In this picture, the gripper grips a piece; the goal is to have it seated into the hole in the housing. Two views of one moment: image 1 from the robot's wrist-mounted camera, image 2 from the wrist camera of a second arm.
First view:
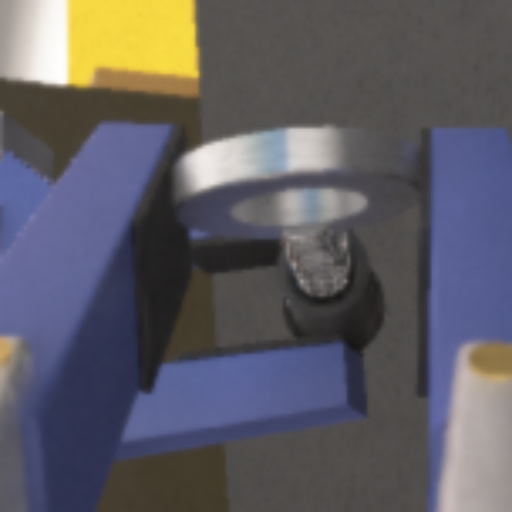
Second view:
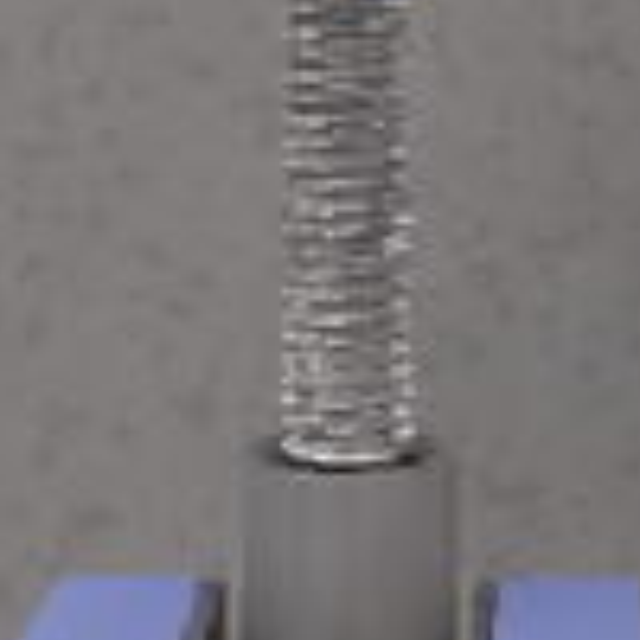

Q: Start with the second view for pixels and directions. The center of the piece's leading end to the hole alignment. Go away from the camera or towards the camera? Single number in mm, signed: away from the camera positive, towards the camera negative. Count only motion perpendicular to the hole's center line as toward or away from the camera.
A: 0
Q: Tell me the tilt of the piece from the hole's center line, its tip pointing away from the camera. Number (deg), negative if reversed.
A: 0
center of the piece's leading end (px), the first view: (323, 269)
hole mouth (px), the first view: (323, 269)
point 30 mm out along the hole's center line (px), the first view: (307, 217)
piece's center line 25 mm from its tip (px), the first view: (310, 226)
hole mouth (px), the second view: (348, 452)
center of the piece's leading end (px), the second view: (348, 449)
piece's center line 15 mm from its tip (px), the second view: (346, 200)
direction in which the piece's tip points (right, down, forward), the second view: [-0.01, 0.99, 0.15]
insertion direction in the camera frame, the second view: [-0.01, 0.99, 0.15]
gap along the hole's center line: 0 mm
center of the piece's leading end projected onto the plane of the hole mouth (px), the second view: (348, 452)
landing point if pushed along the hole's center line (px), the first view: (323, 269)
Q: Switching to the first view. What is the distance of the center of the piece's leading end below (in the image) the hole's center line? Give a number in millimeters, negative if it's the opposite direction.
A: 0
